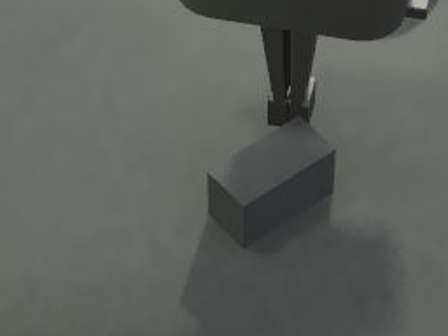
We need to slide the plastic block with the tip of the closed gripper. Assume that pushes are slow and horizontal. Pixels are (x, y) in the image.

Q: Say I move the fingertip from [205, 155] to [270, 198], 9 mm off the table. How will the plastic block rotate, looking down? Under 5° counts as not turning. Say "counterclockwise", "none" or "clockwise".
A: counterclockwise
